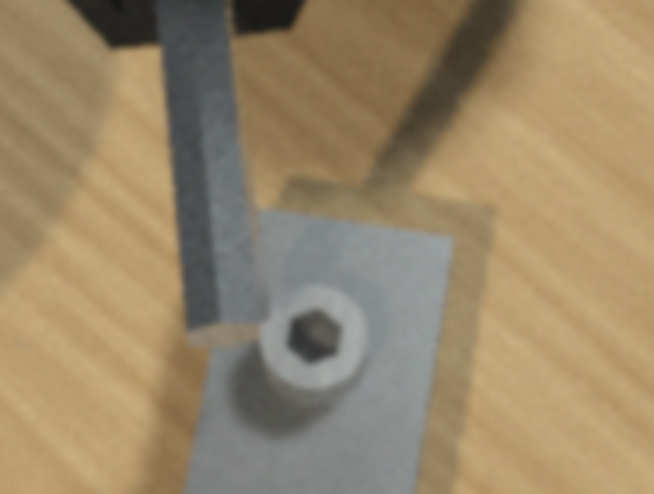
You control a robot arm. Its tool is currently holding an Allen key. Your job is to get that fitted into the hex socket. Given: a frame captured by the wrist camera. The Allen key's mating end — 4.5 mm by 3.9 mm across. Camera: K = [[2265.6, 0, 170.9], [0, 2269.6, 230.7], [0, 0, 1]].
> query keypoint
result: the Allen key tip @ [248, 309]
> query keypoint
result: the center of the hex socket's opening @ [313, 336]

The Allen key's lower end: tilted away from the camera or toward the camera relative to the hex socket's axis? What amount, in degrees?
toward, 1 degree

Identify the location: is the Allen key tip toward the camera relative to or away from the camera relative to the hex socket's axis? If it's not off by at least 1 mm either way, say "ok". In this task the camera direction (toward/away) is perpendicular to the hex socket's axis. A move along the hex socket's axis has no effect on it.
away

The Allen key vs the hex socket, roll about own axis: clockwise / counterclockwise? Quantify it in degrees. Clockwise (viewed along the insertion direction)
counterclockwise, 16 degrees

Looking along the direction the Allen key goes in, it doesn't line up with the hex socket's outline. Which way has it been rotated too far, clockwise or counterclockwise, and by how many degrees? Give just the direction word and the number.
counterclockwise 16

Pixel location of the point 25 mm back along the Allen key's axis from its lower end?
[232, 211]

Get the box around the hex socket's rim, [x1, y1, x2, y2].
[286, 309, 340, 363]

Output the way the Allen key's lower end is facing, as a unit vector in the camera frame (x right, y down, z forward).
[0.08, 0.35, 0.93]

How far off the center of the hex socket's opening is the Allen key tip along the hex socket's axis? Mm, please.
7 mm

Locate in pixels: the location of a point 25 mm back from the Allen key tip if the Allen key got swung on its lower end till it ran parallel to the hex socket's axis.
[232, 218]

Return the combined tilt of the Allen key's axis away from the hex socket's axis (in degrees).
1 degree
